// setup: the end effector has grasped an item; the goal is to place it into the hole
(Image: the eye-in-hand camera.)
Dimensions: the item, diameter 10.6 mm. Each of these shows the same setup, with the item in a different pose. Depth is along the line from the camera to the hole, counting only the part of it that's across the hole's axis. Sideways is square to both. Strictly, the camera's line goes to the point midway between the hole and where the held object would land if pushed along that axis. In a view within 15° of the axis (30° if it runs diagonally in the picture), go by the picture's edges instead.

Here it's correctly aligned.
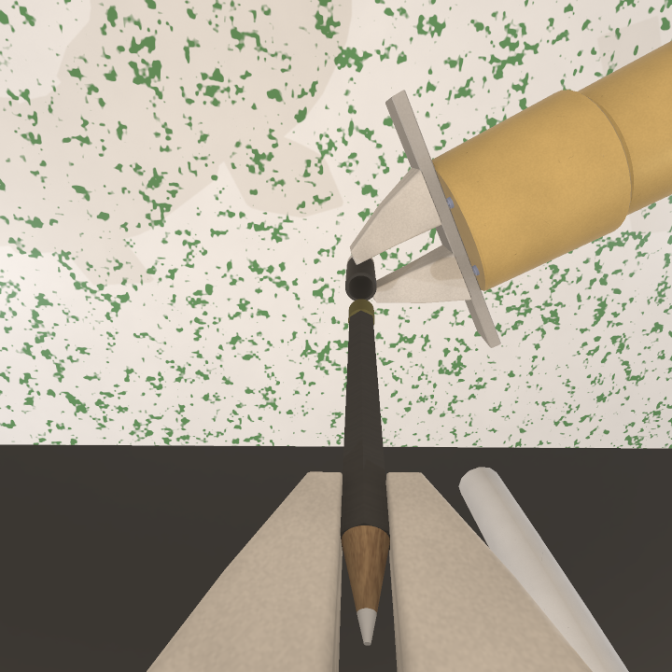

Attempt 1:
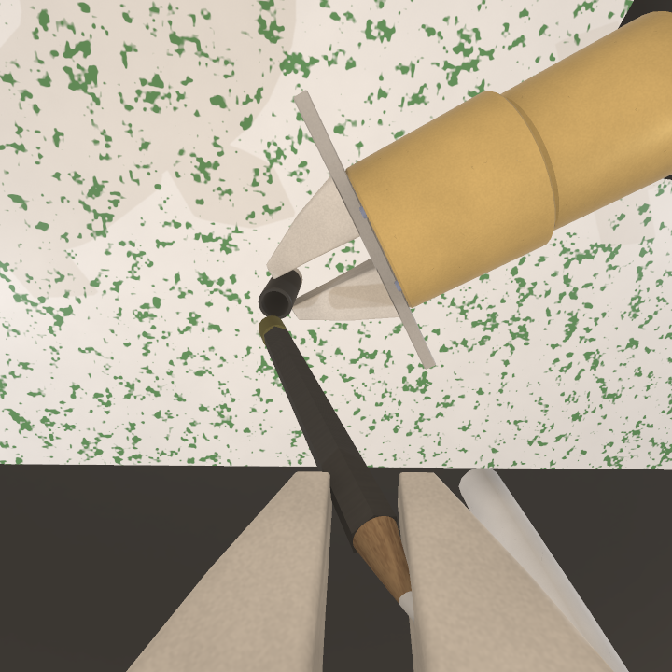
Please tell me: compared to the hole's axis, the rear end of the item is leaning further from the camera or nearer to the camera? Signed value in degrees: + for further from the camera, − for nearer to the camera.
-13
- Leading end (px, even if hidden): [270, 326]

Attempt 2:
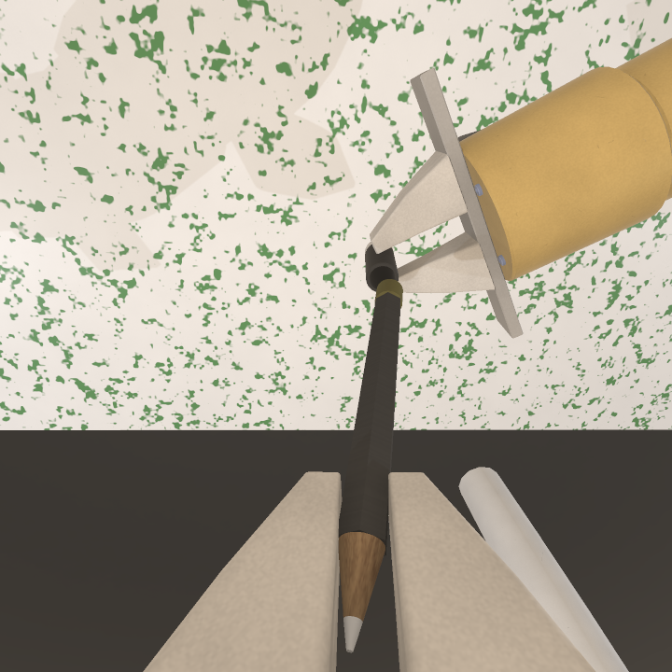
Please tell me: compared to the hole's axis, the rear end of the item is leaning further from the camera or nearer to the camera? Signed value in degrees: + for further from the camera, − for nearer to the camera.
1
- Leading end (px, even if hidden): [389, 289]

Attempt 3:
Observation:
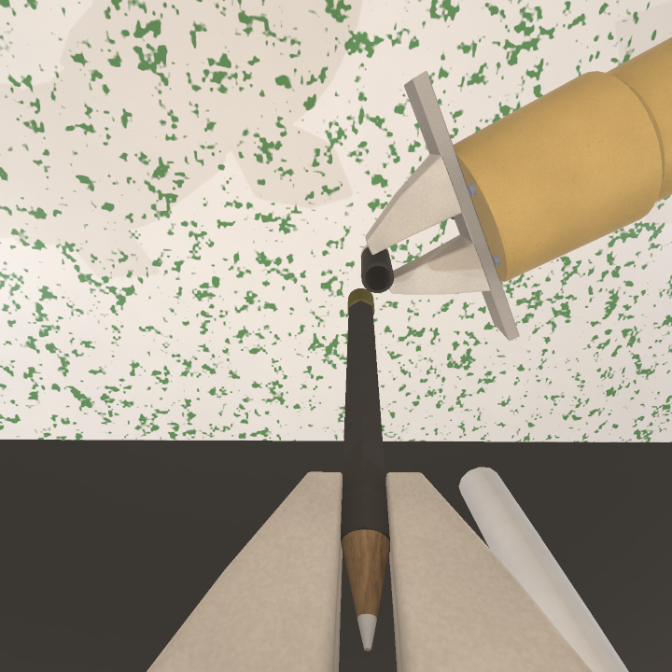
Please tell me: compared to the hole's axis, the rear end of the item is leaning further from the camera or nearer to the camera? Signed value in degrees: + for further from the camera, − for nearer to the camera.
2
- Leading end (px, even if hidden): [360, 298]

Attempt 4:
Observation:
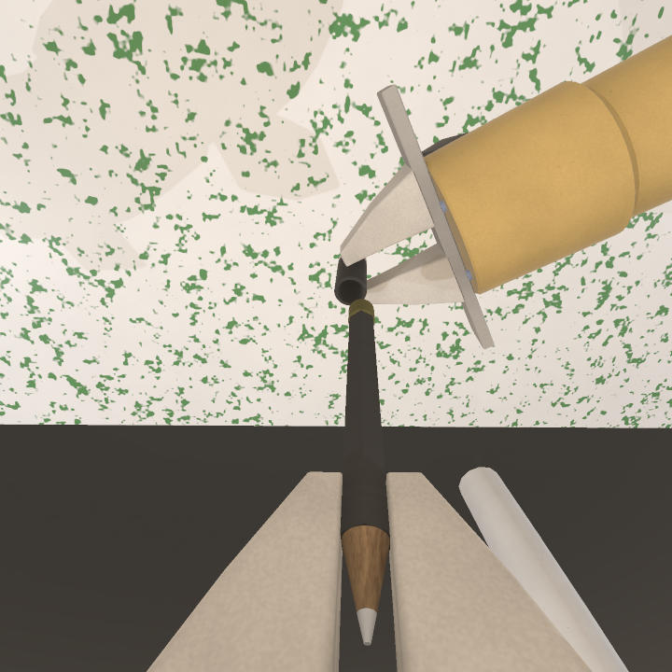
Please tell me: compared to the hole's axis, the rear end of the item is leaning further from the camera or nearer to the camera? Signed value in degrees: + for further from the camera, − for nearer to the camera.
-5
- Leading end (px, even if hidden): [361, 309]

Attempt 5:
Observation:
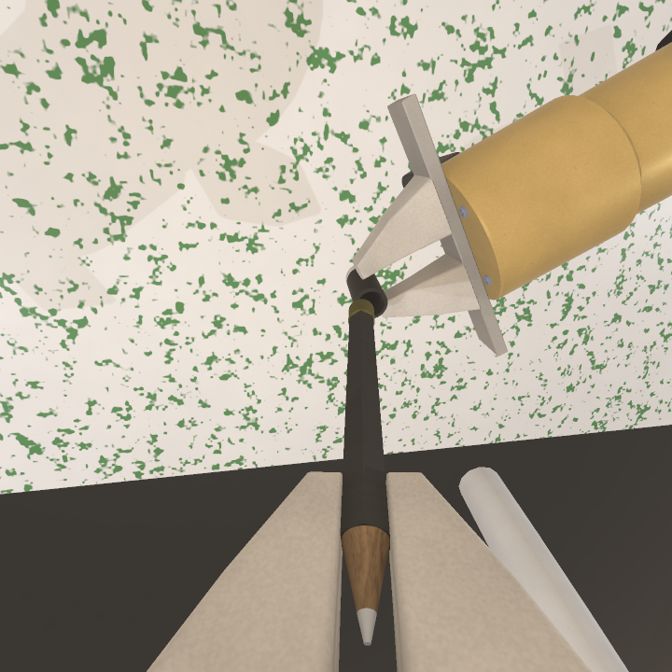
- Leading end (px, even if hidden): [361, 309]
